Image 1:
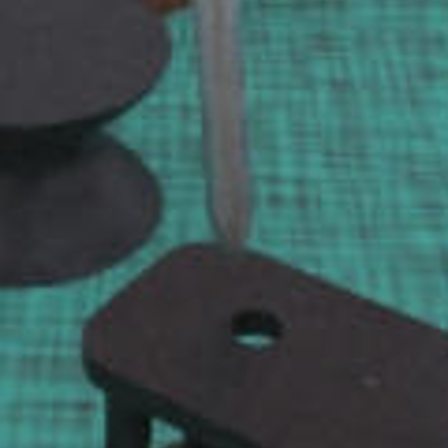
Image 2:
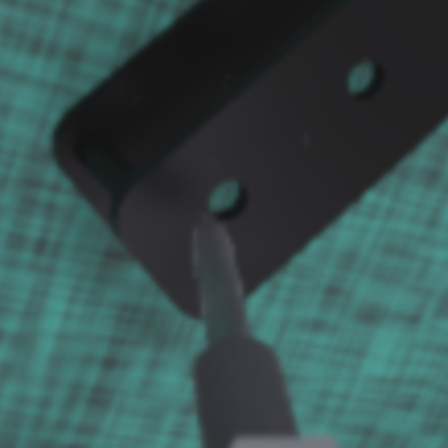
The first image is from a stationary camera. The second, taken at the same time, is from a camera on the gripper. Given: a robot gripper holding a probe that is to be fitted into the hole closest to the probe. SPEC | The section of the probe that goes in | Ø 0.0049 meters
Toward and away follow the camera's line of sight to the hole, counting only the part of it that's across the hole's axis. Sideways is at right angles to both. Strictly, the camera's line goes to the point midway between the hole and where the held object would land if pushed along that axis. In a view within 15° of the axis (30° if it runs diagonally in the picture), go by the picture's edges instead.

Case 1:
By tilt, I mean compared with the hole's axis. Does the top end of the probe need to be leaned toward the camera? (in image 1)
Yes

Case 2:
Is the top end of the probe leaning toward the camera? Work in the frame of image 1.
No

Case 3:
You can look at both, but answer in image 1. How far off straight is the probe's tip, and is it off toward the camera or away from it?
18°, toward the camera

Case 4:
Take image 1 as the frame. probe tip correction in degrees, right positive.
-7

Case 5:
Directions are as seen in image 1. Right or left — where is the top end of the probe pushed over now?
It is pushed over to the left.

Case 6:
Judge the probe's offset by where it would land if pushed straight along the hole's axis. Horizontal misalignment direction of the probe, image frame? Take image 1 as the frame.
left

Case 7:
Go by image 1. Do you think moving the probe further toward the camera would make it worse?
No

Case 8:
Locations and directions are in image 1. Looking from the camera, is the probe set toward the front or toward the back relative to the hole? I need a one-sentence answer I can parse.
It is set toward the back.
